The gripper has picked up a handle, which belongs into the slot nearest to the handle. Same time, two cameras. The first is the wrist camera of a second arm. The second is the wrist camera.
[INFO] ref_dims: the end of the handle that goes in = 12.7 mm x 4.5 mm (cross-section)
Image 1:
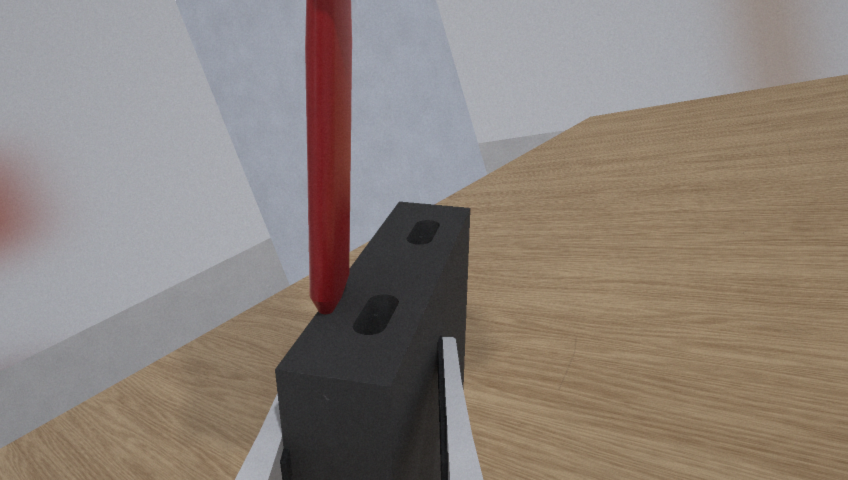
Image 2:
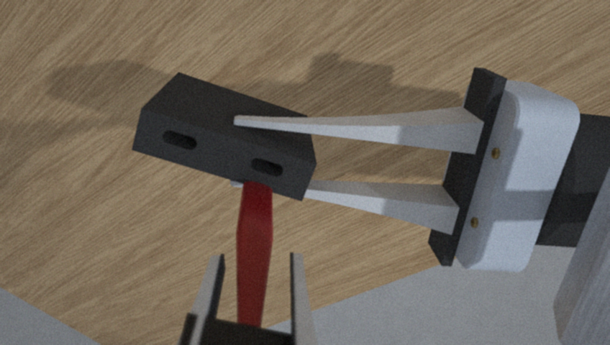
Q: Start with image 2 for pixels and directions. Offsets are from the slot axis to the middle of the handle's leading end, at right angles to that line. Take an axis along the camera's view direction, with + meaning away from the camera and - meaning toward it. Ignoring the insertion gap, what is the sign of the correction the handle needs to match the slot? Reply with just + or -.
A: -
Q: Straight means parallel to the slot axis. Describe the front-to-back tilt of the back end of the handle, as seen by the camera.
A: Leaning toward the camera
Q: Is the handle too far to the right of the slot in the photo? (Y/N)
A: N
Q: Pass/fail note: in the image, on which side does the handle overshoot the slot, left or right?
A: Left
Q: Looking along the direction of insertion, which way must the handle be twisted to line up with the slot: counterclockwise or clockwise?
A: clockwise
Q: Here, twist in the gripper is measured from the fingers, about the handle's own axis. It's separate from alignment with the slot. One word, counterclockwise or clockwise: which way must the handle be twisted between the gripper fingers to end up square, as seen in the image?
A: counterclockwise
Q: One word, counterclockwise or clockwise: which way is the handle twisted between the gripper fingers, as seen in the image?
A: clockwise
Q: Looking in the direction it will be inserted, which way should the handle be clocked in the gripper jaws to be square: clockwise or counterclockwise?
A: Counterclockwise
